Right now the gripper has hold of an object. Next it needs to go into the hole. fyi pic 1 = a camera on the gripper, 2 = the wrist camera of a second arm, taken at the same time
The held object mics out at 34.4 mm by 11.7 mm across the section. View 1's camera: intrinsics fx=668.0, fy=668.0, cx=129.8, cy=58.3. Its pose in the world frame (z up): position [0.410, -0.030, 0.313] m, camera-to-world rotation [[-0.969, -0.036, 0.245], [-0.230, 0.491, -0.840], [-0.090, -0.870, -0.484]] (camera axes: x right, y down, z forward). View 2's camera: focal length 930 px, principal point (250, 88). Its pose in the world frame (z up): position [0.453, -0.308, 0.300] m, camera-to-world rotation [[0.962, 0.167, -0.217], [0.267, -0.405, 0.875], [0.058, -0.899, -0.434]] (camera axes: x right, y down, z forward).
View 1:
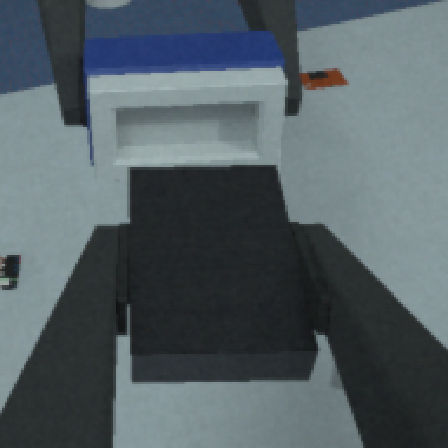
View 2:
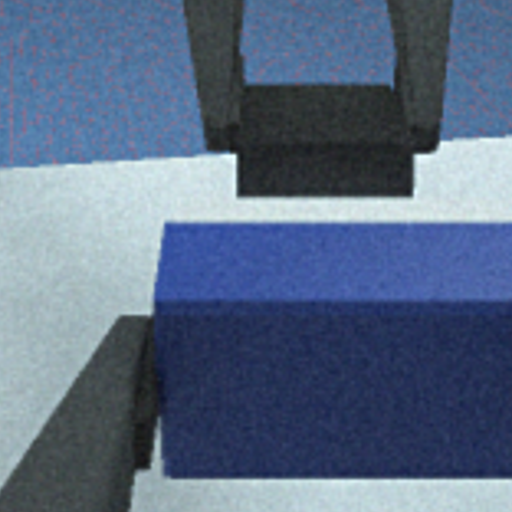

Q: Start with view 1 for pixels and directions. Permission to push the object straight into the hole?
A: No. Tilt the object's back end 4° right and 10° to the near side, pivoting on its leading end. Move the object 4 mm to the far side. Then push it straight in.
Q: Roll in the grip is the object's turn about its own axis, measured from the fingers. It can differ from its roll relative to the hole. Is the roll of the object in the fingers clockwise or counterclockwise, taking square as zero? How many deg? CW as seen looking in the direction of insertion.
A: 0°
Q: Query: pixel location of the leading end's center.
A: (201, 182)
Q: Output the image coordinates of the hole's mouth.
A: (187, 134)
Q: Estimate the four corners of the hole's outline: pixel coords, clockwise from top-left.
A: (114, 111), (260, 104), (257, 155), (117, 161)
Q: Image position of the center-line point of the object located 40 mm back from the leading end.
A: (219, 344)
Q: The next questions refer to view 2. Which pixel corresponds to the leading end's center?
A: (325, 171)
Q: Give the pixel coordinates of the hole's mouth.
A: (337, 273)
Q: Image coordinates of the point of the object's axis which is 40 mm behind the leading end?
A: (318, 113)
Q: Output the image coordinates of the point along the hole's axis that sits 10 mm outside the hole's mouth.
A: (332, 239)
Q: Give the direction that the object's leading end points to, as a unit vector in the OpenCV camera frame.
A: [-0.03, 0.26, -0.97]
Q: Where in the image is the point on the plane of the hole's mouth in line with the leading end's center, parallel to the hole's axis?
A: (336, 251)
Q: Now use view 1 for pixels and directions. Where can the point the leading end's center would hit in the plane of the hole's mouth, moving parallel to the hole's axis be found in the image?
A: (188, 120)
